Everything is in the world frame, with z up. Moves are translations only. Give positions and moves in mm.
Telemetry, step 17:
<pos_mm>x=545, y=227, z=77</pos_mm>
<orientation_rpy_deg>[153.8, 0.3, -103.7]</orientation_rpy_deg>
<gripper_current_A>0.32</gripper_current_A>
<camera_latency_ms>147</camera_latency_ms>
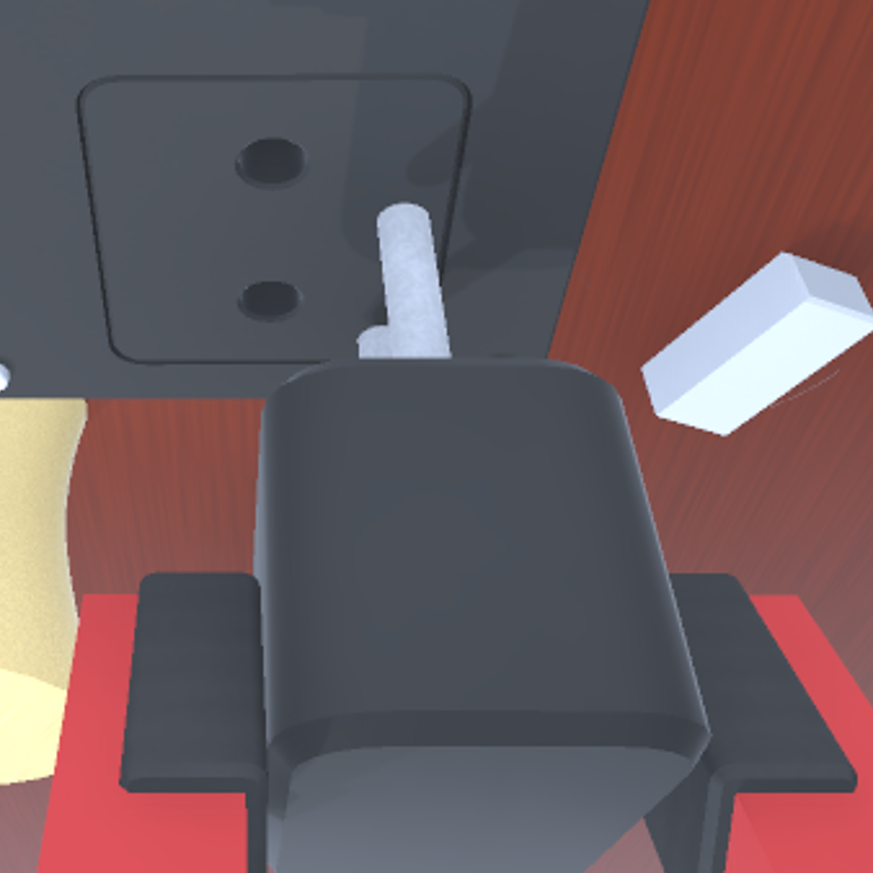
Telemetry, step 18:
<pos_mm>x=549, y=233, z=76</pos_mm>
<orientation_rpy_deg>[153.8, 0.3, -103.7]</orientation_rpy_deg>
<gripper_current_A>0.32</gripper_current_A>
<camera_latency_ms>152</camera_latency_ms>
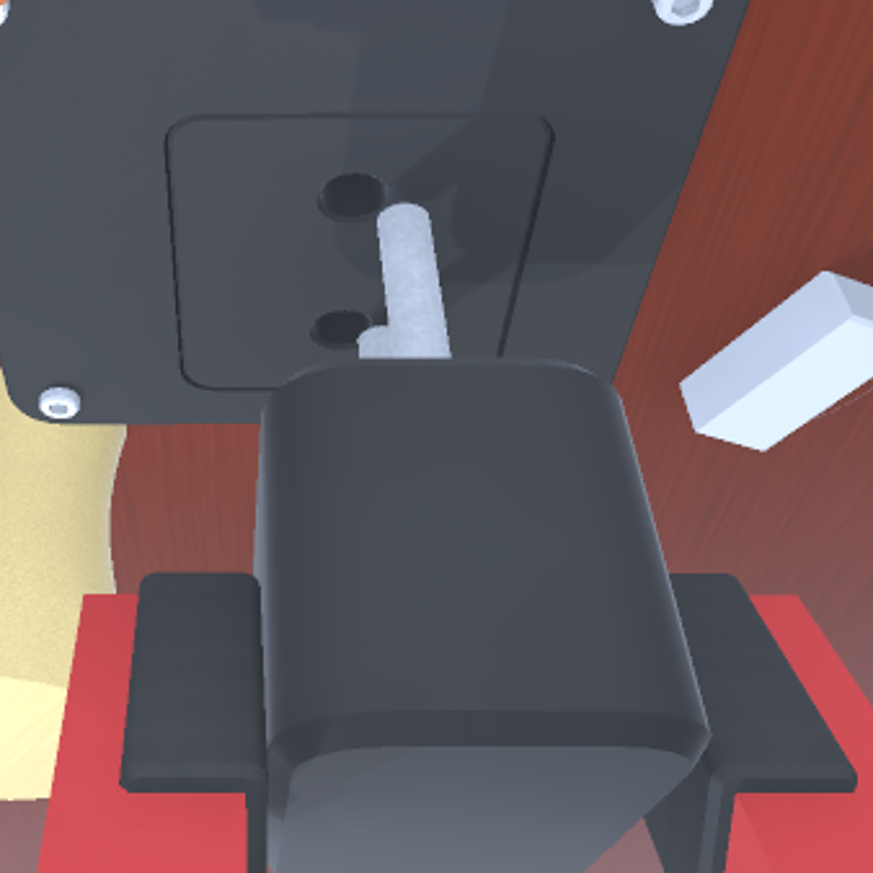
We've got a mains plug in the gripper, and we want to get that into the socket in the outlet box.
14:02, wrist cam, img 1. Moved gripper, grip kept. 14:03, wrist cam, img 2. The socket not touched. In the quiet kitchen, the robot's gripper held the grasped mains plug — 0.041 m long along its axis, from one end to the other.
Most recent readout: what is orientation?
[153.8, 0.3, -103.7]

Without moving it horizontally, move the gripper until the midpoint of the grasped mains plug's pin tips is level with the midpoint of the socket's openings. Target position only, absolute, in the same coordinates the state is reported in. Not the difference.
x=549, y=233, z=75

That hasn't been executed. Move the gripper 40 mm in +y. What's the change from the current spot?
x=0, y=40, z=0

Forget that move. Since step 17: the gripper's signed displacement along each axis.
x=4, y=6, z=-1
